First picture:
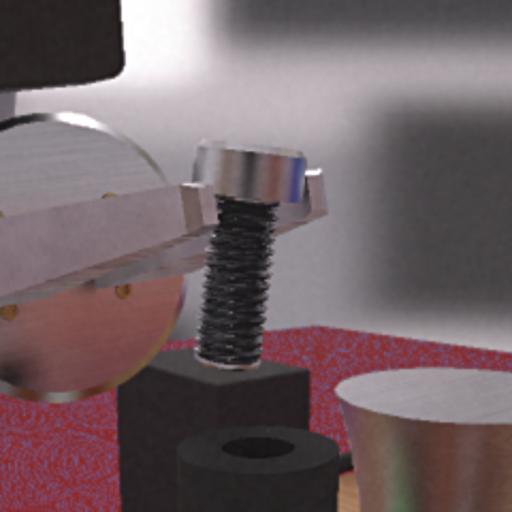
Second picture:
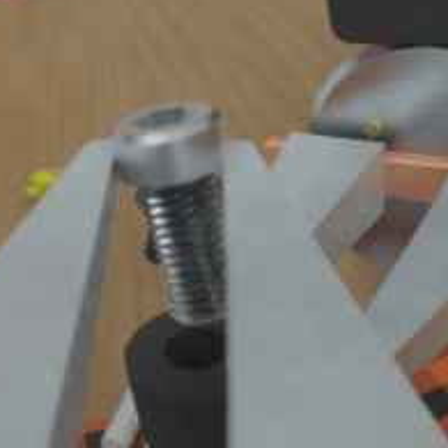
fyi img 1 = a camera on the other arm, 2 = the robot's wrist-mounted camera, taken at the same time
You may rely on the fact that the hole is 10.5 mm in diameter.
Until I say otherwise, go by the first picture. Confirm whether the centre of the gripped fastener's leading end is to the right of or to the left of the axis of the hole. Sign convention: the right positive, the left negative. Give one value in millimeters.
-4.4
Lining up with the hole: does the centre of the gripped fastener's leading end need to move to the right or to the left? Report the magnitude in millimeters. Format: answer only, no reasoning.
Right, 4.4 mm
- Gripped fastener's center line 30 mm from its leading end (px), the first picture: (251, 150)
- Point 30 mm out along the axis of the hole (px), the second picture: (171, 195)
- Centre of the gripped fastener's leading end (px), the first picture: (226, 361)
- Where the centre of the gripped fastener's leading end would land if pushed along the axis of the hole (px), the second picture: (213, 365)
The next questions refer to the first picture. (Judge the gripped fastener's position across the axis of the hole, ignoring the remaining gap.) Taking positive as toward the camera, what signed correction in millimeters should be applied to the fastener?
+2.6 mm
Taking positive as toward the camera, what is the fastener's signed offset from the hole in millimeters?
-2.6 mm
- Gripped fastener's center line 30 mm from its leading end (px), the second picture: (164, 122)
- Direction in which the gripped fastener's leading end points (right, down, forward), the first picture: [-0.12, 0.98, 0.18]
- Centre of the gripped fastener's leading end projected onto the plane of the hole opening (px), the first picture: (227, 442)
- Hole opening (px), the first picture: (258, 447)
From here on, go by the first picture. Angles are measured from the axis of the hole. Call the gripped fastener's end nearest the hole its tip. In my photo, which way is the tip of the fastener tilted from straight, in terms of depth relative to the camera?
Away from the camera
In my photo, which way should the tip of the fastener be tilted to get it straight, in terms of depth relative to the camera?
Toward the camera
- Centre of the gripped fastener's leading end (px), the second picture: (204, 308)
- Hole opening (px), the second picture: (197, 348)
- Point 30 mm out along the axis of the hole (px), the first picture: (257, 236)
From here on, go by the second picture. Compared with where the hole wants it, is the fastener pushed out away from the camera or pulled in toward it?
Pulled in
